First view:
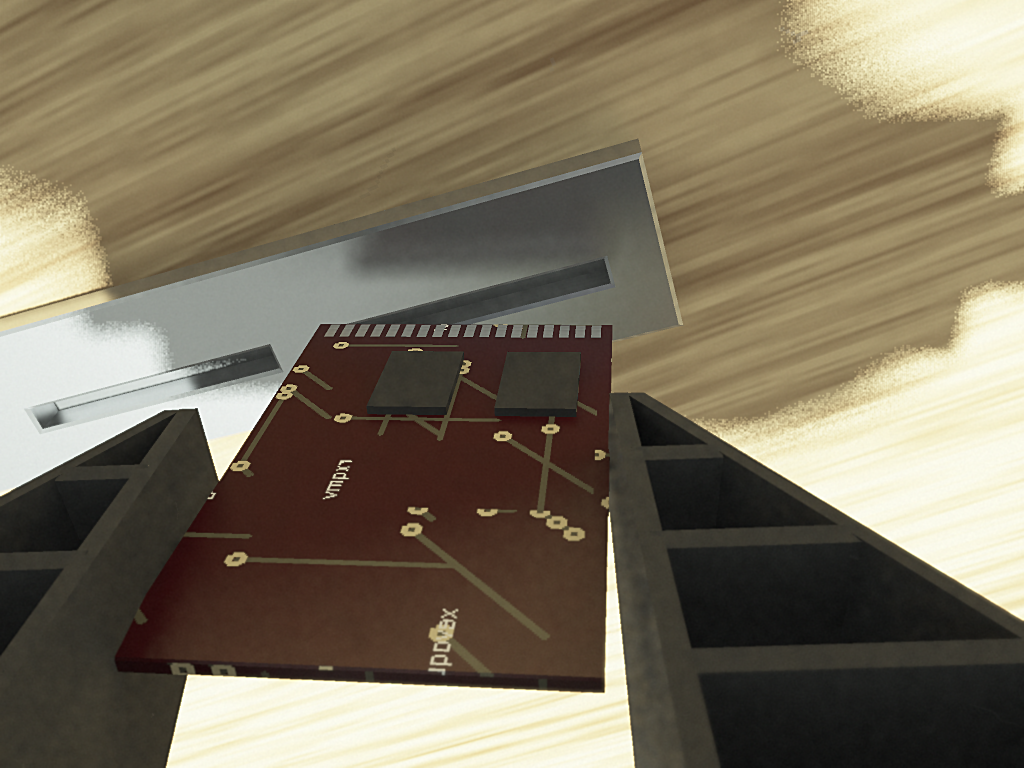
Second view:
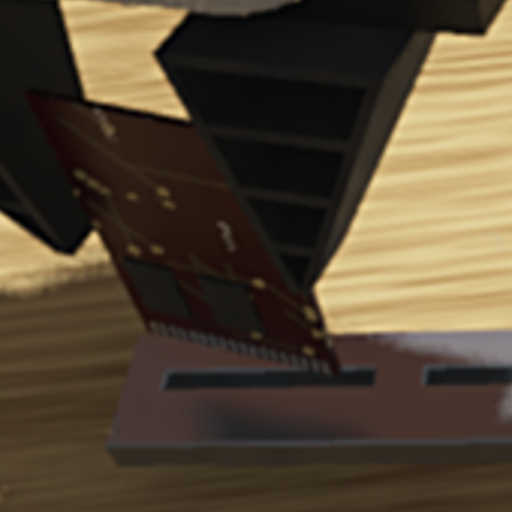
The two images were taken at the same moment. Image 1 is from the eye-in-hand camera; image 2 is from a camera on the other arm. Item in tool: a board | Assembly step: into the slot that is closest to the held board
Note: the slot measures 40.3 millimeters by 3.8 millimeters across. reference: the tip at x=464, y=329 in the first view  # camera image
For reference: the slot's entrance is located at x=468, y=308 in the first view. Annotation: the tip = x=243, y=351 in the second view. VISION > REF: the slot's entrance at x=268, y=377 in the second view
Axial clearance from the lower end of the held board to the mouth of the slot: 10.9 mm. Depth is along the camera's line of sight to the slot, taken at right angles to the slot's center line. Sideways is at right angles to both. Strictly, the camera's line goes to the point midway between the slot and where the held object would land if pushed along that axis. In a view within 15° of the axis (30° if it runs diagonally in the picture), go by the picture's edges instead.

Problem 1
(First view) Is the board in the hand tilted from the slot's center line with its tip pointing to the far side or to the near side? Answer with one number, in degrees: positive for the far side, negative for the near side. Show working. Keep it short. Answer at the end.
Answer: If it were straight, the board would be seen about 27° from end-on
It's seen about 27° from end-on
Its tail end leans 27 - 27 = 0°
So: 0
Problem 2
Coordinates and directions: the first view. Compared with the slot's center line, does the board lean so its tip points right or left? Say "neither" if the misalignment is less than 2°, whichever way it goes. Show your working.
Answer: Tip at x=464, y=329
50 mm back along its center line: x=380, y=581
If it were straight, that would be at x=412, y=589
The difference has a component of 33.0 px left
At about 11.86 px/mm, that's 33.0 / 11.86 = 2.8 mm
Its tail end leans asin(2.8 / 50) = 3° that way, so its tip points right
So: Right
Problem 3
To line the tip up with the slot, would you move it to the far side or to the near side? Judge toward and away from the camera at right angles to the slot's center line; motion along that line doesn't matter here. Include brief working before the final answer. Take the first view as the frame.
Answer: The first view: tip at x=464, y=329, slot at x=468, y=308
The second view: tip at x=243, y=351, slot at x=268, y=377
Let g be the gap along the axis, d the offset away from the first view's camera, and s the offset to the right in the first view
s ≈ 0.1 mm
In the first view it looks 2.7 mm out along the axis: 0.43 g + 0.9 d = 2.7
In the second view it looks 6.2 mm out along the axis: 0.64 g + 0.4 d + 0.66 s = 6.2
Solving: g = 11.0 mm, d = -2.3 mm
So: Far side
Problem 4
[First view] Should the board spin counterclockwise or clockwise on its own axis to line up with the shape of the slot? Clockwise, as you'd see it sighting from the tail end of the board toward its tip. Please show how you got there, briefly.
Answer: Across its tip, its midline runs from x=322, y=328 to x=611, y=329
Matched to the slot, that would run from x=331, y=360 to x=607, y=295
So it's rolled about 14° clockwise
So: Counterclockwise
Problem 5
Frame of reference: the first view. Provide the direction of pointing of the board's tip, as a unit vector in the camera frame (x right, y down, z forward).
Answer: [0.10, -0.48, 0.87]
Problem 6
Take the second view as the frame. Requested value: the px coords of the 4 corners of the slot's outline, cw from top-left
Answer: x=167, y=371, x=374, y=367, x=372, y=384, x=163, y=387
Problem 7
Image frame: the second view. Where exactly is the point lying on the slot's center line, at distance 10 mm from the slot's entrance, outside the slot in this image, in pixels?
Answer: x=253, y=345
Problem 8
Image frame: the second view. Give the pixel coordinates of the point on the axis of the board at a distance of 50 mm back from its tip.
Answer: x=162, y=163
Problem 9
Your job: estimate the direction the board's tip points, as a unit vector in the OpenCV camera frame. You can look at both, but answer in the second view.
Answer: [0.04, 0.58, 0.81]
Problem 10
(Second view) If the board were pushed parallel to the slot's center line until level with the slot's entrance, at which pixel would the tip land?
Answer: x=260, y=385
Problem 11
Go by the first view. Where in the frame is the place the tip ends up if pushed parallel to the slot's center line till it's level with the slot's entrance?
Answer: x=471, y=294
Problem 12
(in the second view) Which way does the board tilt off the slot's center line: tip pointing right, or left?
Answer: Left
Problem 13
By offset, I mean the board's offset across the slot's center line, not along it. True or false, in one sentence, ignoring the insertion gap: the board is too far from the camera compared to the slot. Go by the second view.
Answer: False, it is not too far from the camera.
